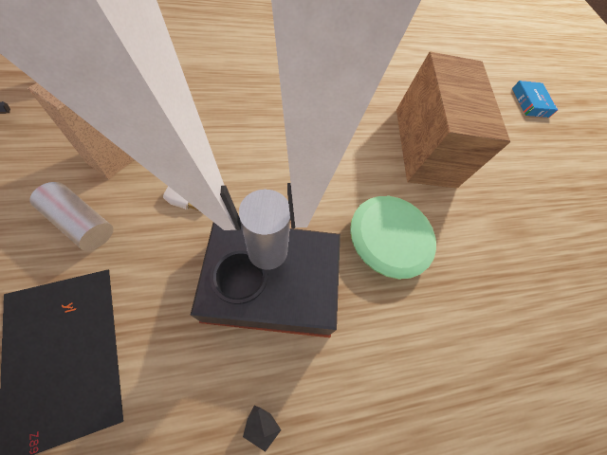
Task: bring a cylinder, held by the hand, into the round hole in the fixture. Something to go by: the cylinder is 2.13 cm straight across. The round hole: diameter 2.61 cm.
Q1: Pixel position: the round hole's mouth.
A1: [239, 274]

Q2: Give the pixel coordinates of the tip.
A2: [267, 250]

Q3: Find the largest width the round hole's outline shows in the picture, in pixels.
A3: 48

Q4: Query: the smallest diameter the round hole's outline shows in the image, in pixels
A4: 44

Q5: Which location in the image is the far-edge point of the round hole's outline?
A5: [235, 253]

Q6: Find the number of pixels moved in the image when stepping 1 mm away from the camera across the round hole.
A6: 1.7

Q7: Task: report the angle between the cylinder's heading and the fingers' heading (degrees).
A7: 5.7

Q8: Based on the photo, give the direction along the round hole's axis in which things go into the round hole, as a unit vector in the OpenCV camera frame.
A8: [-0.08, 0.43, 0.90]

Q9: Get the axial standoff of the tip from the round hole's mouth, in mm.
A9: 14.4

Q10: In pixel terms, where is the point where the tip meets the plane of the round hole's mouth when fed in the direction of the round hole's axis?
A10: [268, 259]

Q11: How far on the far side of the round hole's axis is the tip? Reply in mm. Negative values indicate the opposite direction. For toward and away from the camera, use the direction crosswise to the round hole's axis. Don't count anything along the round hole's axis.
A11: +4.3

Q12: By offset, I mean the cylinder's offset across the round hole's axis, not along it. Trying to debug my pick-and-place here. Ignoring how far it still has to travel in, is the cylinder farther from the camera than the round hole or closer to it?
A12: Farther

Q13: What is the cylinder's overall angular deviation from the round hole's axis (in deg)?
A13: 0.8
